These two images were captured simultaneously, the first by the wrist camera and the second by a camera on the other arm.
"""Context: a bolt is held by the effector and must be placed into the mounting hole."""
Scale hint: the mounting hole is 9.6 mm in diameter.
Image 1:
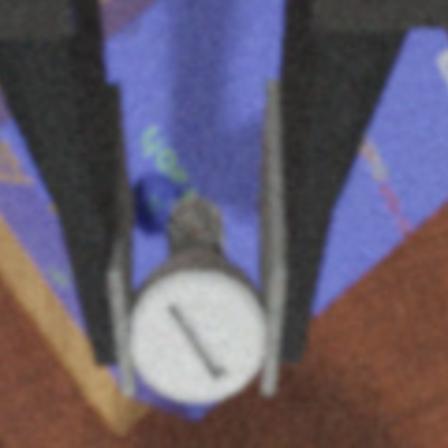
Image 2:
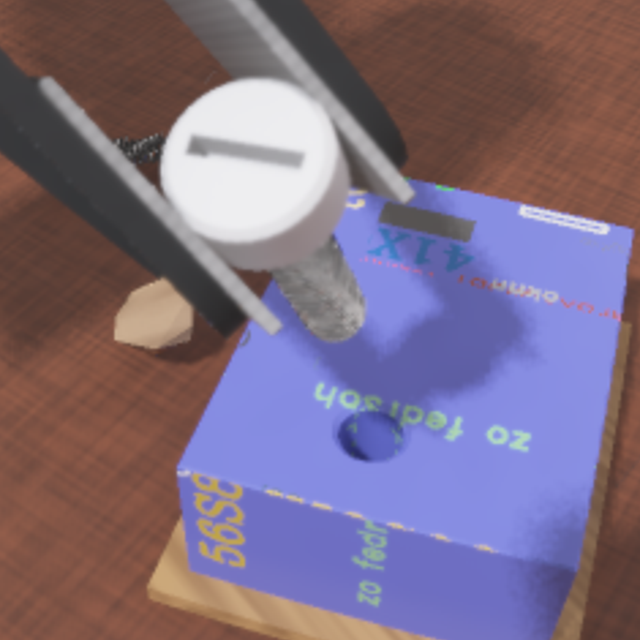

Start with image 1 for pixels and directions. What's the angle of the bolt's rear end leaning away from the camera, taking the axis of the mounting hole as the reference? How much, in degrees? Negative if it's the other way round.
-25
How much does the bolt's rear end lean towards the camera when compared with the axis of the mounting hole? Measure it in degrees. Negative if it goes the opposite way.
25
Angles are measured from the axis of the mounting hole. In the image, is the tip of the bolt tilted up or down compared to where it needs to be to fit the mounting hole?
up
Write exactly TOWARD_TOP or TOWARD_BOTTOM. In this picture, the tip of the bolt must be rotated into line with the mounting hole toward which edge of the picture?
TOWARD_BOTTOM
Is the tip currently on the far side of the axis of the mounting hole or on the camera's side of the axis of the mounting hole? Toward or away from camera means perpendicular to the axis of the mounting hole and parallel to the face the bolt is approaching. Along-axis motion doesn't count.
camera's side
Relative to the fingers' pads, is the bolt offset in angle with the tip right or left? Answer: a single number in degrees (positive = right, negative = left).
0
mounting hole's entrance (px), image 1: [158, 204]
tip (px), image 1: [195, 224]
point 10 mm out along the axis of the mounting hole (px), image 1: [187, 207]
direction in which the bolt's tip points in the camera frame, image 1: [0.01, -0.51, 0.86]
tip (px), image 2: [334, 311]
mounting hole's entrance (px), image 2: [371, 431]
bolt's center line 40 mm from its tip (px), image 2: [253, 169]
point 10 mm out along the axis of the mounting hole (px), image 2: [376, 385]
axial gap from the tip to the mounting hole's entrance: 30.1 mm
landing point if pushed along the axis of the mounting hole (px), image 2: [326, 465]
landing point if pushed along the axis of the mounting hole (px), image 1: [106, 212]
